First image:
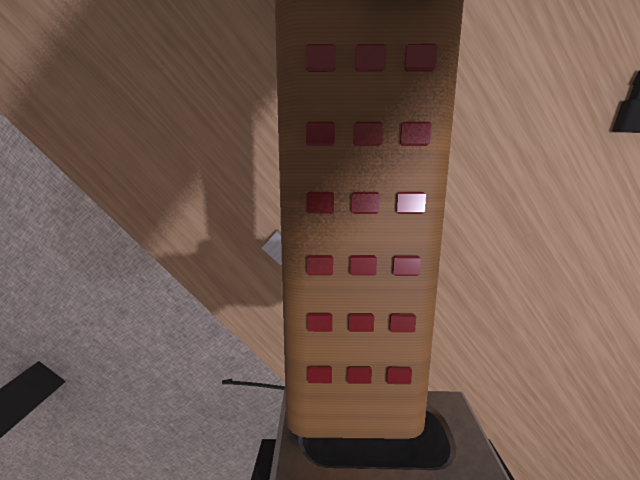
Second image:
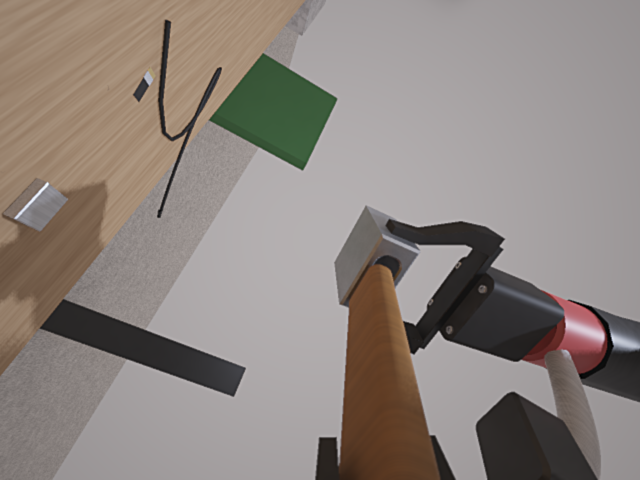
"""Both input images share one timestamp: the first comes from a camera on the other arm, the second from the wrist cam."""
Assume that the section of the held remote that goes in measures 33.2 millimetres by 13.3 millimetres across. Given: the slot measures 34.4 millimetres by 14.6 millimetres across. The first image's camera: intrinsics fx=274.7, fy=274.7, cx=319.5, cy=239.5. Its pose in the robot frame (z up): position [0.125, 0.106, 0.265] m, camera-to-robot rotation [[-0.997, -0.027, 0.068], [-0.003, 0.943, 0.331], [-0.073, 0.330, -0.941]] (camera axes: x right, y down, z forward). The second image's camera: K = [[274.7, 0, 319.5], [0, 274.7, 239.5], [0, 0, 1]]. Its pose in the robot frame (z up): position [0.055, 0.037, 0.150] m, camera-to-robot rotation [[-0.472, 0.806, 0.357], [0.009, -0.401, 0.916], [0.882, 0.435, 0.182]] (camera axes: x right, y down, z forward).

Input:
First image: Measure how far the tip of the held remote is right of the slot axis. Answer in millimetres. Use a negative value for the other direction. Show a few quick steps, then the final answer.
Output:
Leading end at (353, 416), slot at (374, 430)
Gap along the axis ≈ 1.1 mm
Pushed straight in, it lands at (353, 419)
Its miss has a component of 22.1 px left
Scale that way ≈ 4.22 px/mm
Offset = 22.1 / 4.22 = 5.2 mm
Answer: -5.2
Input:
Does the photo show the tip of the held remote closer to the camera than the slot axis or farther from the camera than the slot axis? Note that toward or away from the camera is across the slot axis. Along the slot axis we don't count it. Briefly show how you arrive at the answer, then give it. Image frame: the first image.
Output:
The first image: leading end at (353, 416), slot at (374, 430)
The second image: leading end at (369, 288), slot at (377, 282)
Let g be the gap along the axis, d the offset away from the first image's camera, and s the offset to the right in the first image
s ≈ -5.2 mm
In the first image it looks 1.6 mm out along the axis: 0.59 g + 0.81 d + 0.04 s = 1.6
In the second image it looks 1.8 mm out along the axis: 0.57 g - 0.7 d - 0.43 s = 1.8
Solving: g = 1.0 mm, d = 1.5 mm
Answer: Farther
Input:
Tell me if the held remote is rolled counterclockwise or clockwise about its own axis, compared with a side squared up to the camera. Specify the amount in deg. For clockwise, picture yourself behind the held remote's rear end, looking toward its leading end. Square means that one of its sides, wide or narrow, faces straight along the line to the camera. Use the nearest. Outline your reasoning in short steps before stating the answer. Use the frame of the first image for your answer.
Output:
Across its leading end, its midline runs from (290, 415) to (417, 417)
Square to the camera, that would run from (291, 409) to (419, 424)
So it's rolled about 8° counterclockwise
Answer: 8° counterclockwise
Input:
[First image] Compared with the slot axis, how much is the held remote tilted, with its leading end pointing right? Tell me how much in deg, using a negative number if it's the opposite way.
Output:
+2
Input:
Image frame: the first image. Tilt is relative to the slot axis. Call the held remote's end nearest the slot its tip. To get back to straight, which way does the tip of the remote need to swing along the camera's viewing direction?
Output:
Away from the camera
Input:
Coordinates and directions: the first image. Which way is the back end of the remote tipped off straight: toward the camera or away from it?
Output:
The back end is tipped away from the camera.
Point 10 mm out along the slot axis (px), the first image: (377, 399)
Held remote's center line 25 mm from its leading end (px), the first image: (356, 323)
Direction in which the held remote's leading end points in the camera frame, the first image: [0.00, 0.98, 0.20]
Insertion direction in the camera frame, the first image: [0.00, 0.94, 0.35]
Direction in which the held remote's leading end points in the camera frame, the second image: [0.13, -0.35, 0.93]
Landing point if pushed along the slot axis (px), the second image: (369, 287)
